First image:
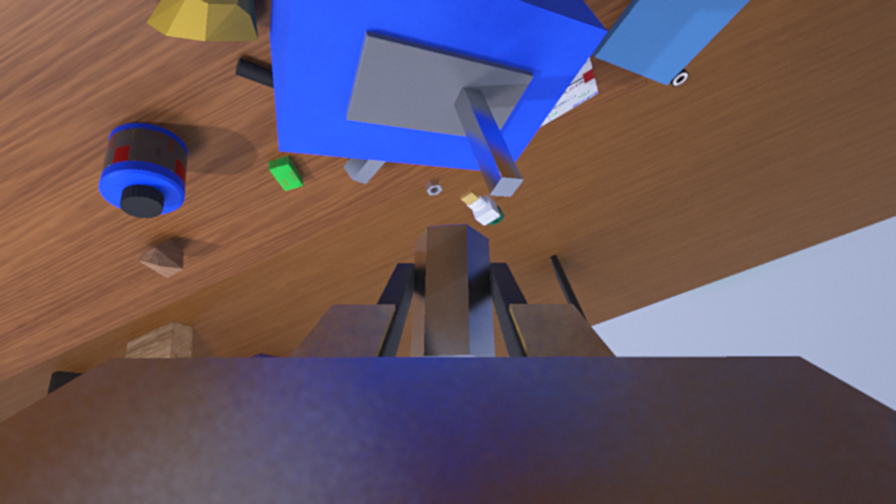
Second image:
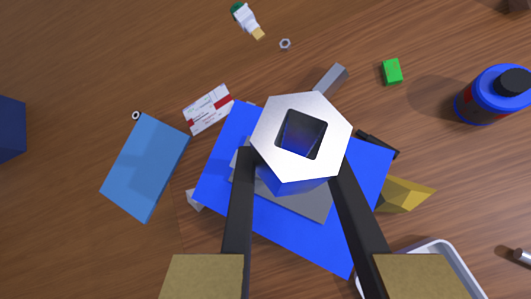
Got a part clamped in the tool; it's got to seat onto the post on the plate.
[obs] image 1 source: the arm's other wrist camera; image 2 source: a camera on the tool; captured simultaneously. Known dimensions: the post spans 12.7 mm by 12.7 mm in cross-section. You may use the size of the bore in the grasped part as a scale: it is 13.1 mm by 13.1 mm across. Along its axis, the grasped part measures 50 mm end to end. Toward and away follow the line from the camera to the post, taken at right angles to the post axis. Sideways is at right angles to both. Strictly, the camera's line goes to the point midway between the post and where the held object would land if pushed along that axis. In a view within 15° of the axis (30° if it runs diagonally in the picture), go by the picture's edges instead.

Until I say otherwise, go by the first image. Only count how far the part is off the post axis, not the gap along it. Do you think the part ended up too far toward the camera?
Yes

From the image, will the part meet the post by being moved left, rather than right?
No

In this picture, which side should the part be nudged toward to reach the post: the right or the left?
It should be nudged toward the right.

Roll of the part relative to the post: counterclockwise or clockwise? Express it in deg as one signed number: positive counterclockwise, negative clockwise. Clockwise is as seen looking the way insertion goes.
2

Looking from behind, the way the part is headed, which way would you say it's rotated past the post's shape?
Counterclockwise.

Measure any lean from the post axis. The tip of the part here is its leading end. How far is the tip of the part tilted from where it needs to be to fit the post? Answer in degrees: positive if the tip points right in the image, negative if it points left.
+16°

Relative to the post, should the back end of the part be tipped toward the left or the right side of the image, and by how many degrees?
Toward the right side, 16 degrees
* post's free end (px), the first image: (506, 187)
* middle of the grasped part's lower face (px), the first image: (451, 240)
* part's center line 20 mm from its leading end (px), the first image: (451, 285)
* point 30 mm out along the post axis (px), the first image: (528, 238)
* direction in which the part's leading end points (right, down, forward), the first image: [0.00, -0.90, 0.44]
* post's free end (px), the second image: (240, 160)
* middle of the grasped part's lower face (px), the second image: (286, 168)
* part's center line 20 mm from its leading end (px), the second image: (290, 158)
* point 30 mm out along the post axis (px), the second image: (220, 151)
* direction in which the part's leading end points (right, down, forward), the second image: [0.00, 0.28, 0.96]
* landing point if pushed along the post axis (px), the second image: (294, 174)
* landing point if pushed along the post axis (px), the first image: (435, 189)

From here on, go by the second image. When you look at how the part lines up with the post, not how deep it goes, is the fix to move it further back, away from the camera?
Yes

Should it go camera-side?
No.
